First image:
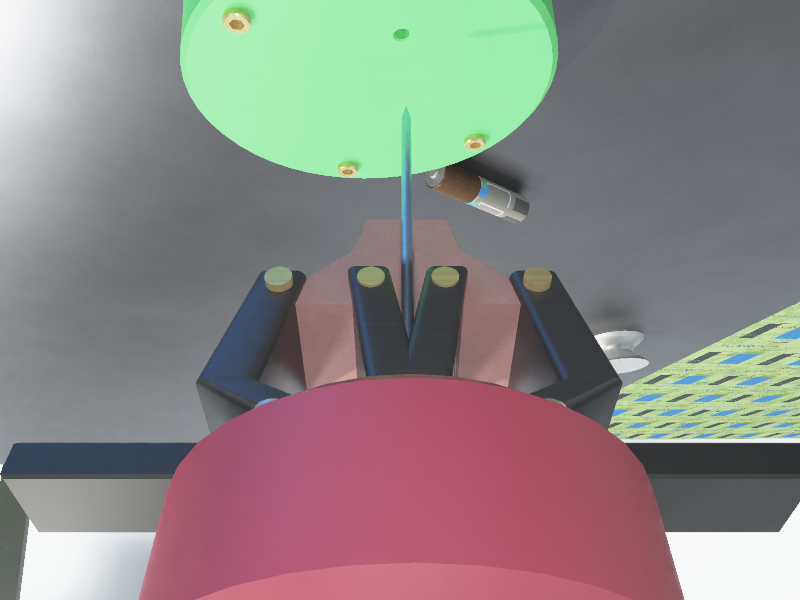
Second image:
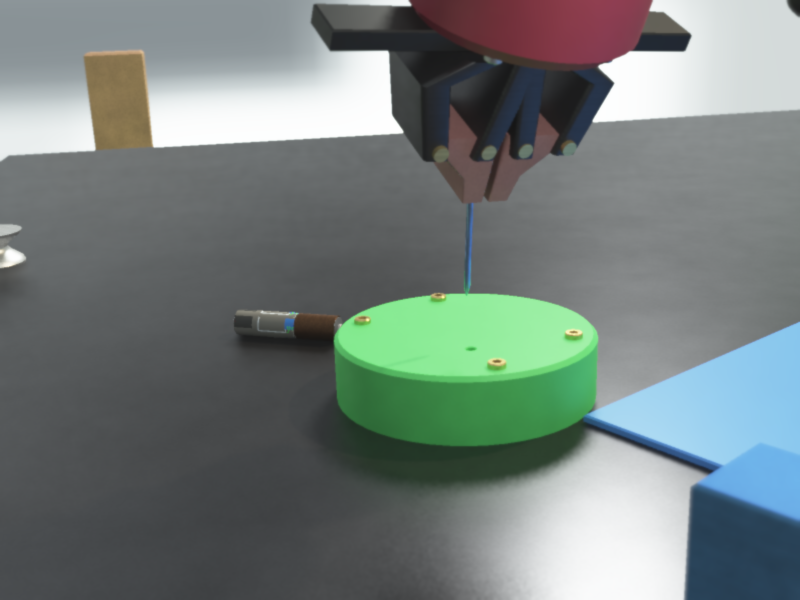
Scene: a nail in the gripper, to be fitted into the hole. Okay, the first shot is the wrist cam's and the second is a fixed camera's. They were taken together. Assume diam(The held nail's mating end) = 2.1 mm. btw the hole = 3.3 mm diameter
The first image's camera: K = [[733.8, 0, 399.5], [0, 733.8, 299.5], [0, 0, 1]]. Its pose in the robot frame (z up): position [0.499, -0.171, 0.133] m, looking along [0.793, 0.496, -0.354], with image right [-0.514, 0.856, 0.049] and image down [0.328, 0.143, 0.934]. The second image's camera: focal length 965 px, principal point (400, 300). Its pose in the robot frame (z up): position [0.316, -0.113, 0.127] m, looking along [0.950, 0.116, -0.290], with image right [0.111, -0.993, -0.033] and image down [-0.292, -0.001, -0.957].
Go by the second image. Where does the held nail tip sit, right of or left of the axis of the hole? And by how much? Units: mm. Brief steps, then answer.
Leading end at (466, 296), hole at (470, 348)
Gap along the axis ≈ 17.0 mm
Pushed straight in, it lands at (467, 346)
Its miss has a component of 3.4 px left
Scale that way ≈ 3.12 px/mm
Offset = 3.4 / 3.12 = 1.1 mm
So: Left, 1.1 mm

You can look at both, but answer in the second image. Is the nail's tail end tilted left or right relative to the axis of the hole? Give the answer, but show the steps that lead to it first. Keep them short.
Leading end at (466, 296)
20 mm back along its center line: (468, 234)
If it were straight, that would be at (465, 234)
The difference has a component of 3.2 px right
At about 3.23 px/mm, that's 3.2 / 3.23 = 1.0 mm
Its tail end leans asin(1.0 / 20) = 3° that way, so its leading end points left
So: Right

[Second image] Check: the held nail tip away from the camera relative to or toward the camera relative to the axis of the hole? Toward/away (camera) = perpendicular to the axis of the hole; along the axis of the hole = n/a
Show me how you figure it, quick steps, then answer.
The second image: leading end at (466, 296), hole at (470, 348)
The first image: leading end at (406, 107), hole at (402, 35)
Let g be the gap along the axis, d the offset away from the second image's camera, and s the offset to the right in the second image
s ≈ -1.1 mm
In the second image it looks 16.6 mm out along the axis: 0.94 g + 0.34 d = 16.6
In the first image it looks -0.1 mm across the axis (right is positive): -0.51 d - 0.86 s = -0.1
Solving: g = 16.9 mm, d = 2.1 mm
So: Away
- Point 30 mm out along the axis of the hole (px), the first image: (409, 154)
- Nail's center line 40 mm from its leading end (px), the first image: (406, 280)
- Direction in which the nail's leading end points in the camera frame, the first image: [0.00, -0.93, 0.37]
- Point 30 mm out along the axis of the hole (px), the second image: (469, 257)
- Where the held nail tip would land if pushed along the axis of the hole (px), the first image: (402, 42)

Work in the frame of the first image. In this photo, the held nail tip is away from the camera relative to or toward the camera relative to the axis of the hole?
Away

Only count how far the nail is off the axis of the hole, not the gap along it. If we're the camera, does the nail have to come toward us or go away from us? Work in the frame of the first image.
toward us

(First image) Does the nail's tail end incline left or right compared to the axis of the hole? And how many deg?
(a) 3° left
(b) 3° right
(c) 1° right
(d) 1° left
a

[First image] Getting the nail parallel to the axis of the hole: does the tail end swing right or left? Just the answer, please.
Right
